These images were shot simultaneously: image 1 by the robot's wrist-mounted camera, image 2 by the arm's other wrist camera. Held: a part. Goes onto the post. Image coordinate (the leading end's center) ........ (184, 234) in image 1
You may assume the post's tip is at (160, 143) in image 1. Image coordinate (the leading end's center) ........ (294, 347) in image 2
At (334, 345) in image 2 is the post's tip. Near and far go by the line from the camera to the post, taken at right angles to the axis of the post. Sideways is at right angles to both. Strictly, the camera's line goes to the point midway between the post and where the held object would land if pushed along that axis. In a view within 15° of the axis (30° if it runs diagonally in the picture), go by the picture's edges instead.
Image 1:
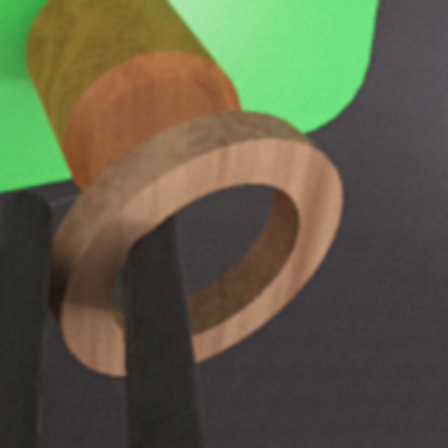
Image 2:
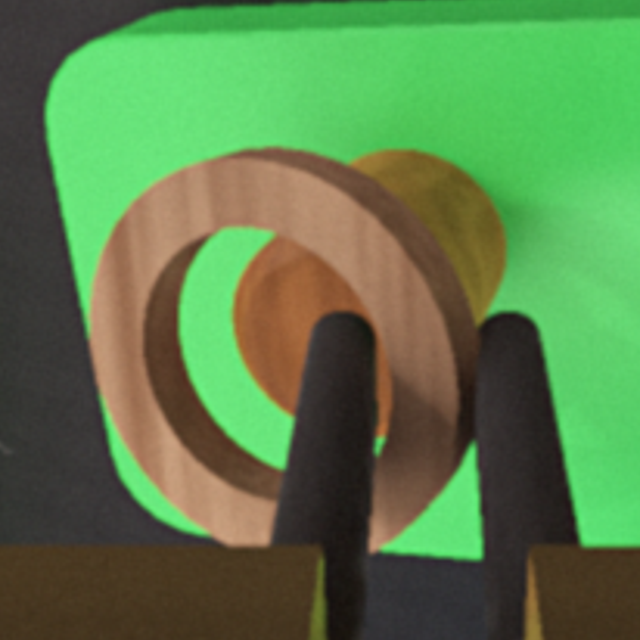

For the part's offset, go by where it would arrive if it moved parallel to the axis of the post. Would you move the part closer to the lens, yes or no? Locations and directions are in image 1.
Yes
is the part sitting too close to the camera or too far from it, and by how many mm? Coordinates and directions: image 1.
too far from the camera, 4.1 mm
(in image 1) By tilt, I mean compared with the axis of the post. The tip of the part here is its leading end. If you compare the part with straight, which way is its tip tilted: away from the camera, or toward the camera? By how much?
Toward the camera, 10.0 degrees
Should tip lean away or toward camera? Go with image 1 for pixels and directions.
away
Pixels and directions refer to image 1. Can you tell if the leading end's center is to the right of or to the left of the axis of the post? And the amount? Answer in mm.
2.5 mm left
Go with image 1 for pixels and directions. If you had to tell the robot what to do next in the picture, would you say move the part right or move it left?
I'd say move it right.
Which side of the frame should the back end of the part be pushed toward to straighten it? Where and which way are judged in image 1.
Left
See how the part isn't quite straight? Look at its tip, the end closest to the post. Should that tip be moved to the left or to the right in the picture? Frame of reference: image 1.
Right
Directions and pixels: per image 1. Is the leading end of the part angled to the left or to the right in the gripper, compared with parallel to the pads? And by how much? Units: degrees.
24.8° left
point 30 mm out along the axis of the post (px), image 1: (275, 339)
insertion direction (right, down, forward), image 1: [-0.26, -0.52, 0.81]
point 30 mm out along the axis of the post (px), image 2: (185, 550)
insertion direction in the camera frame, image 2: [0.26, -0.37, 0.89]
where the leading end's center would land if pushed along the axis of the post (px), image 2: (336, 295)
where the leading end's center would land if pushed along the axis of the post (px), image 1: (154, 179)
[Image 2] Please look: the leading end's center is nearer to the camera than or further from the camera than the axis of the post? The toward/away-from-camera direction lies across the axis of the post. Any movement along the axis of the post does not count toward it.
nearer
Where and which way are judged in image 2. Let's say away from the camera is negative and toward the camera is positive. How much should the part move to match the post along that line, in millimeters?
-4.1 mm
